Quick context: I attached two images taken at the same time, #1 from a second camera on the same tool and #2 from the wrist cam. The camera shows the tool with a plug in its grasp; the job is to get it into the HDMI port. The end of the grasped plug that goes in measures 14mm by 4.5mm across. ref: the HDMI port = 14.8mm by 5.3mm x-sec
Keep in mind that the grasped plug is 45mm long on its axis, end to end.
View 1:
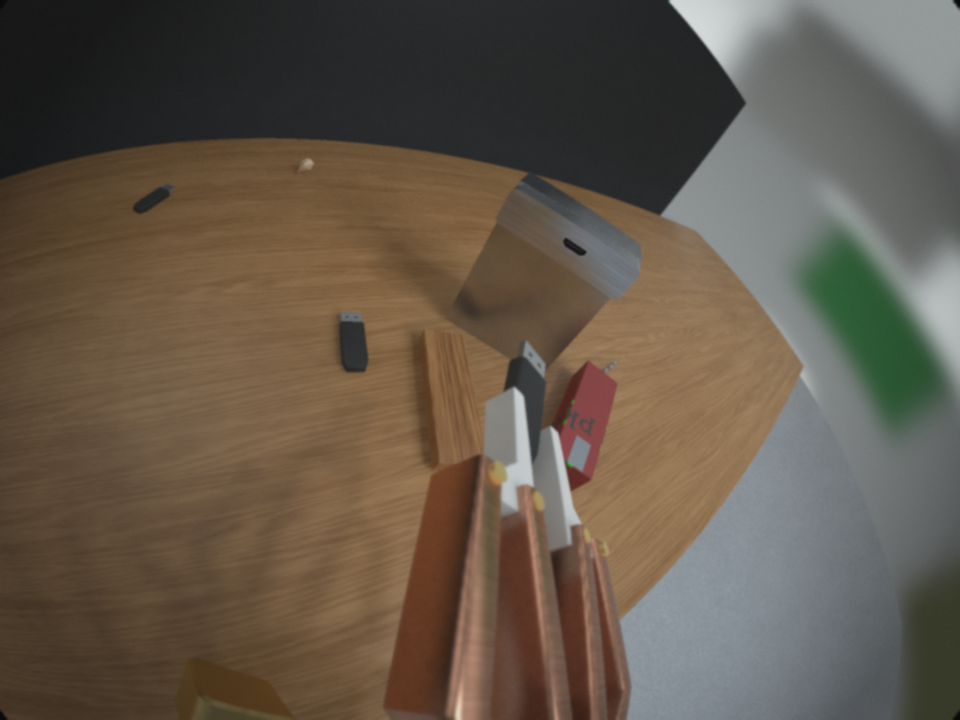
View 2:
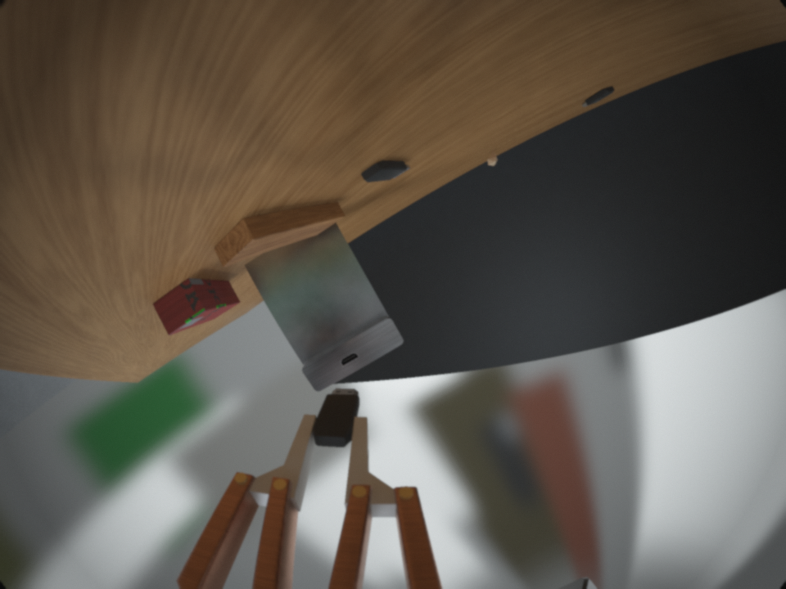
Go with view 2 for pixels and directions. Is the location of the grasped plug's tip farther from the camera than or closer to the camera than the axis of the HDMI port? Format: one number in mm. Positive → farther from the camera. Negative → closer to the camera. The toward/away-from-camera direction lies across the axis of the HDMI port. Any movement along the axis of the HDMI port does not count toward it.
-8.2
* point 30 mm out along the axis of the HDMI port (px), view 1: (566, 270)
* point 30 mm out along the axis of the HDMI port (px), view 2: (350, 370)
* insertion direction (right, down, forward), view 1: [0.34, -0.62, 0.71]
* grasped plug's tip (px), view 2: (345, 392)
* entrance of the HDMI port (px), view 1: (574, 247)
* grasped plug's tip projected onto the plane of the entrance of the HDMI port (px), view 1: (566, 260)
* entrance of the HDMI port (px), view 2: (349, 358)
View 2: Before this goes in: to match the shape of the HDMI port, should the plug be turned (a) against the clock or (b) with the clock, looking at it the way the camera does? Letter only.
a
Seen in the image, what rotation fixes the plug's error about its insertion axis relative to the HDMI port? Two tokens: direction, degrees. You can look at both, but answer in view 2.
anticlockwise 29
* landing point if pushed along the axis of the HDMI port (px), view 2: (342, 349)
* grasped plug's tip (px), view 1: (531, 353)
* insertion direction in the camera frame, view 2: [-0.18, -0.08, 0.98]
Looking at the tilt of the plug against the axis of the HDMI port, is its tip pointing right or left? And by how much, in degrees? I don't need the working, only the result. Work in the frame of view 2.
10° right
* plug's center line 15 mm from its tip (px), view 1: (526, 384)
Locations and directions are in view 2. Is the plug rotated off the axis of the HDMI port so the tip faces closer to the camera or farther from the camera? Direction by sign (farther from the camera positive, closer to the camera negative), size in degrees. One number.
-3
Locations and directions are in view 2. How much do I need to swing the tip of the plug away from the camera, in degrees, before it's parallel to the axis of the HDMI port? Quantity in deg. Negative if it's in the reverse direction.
3
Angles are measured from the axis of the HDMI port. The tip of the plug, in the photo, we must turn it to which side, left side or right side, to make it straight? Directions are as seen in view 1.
right
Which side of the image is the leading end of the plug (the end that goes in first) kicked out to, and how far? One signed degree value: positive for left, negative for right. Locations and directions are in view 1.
9°
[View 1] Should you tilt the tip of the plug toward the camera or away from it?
away
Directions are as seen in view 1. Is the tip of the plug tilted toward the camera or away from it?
toward
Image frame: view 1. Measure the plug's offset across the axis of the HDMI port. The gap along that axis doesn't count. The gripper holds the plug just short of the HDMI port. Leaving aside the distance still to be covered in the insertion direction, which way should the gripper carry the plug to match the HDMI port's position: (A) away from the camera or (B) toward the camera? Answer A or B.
B
